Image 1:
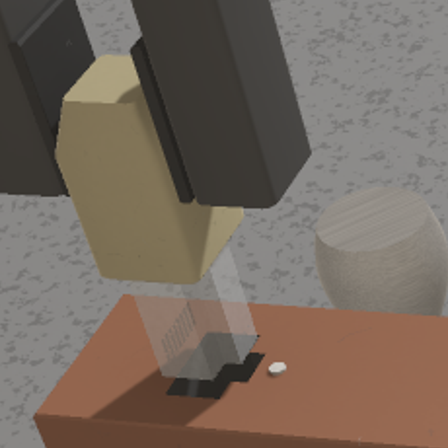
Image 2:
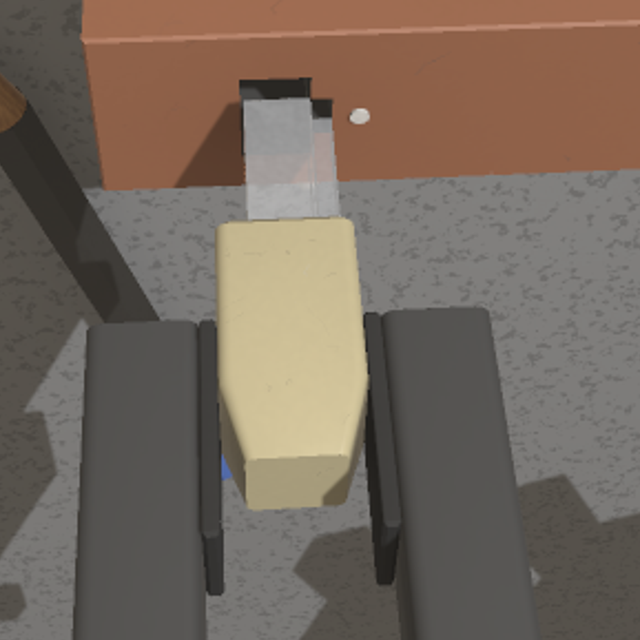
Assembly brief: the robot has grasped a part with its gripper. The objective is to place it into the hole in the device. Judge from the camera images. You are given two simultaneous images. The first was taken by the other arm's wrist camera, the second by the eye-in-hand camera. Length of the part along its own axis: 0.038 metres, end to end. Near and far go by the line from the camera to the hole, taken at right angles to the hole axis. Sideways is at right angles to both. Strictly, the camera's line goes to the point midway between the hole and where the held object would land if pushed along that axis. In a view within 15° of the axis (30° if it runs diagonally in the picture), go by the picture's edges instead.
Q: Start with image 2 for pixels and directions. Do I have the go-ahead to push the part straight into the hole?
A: Yes. It's lined up and straight, so slide it straight in.
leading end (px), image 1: x=208, y=349
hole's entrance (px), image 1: x=213, y=364
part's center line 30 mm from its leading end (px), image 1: x=136, y=138
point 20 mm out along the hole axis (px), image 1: x=166, y=229
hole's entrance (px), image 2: x=275, y=117
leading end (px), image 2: x=276, y=134
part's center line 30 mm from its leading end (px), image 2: x=292, y=401
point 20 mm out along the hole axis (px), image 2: x=285, y=283
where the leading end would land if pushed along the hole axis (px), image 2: x=275, y=116
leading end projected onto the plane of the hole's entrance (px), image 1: x=213, y=363
